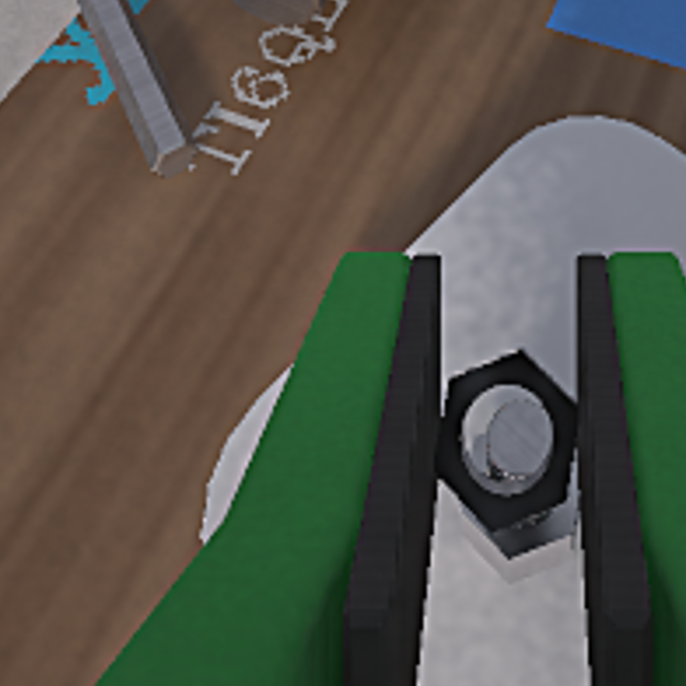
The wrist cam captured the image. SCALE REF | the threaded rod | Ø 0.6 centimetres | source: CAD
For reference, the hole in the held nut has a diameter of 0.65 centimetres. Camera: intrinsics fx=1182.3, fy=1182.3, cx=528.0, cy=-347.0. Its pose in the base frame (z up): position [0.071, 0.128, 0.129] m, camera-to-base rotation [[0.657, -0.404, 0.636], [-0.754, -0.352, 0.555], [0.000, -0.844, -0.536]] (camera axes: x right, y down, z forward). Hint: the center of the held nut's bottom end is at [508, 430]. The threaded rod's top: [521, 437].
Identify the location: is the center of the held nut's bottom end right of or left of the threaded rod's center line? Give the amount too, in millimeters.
left, 1.1 mm
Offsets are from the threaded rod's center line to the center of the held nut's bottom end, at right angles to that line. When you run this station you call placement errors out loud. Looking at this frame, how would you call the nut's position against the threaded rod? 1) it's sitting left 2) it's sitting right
1
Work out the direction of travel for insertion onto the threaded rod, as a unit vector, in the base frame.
[0.00, 0.00, -1.00]
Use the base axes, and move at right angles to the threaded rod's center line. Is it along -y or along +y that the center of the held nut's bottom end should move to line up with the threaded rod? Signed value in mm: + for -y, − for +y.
-1.7
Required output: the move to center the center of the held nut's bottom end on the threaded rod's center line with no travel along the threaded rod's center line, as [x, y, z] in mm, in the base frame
[3.4, 1.7, 0.0]
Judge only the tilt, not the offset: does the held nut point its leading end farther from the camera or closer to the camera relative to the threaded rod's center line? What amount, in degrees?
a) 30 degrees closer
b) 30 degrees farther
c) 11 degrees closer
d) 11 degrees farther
b
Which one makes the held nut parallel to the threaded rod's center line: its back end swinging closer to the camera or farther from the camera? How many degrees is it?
farther, 30 degrees
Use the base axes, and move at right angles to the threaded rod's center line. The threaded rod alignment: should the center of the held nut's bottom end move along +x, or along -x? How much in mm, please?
+x, 3.4 mm
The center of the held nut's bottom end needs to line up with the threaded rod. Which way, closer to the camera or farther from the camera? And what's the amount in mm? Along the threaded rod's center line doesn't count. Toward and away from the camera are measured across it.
farther, 3.6 mm
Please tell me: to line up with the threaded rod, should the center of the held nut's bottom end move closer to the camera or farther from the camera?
farther
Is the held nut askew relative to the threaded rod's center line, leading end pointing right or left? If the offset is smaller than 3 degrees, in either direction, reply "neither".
neither
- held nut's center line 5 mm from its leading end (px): [507, 438]
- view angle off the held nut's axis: 6 degrees
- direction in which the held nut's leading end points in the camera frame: [0.00, 0.46, 0.89]
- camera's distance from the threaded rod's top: 11.5 cm
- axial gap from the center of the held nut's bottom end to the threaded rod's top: 9.2 mm
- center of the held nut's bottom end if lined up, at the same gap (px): [521, 378]
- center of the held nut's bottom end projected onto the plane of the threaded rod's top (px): [509, 488]
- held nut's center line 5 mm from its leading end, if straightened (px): [507, 396]
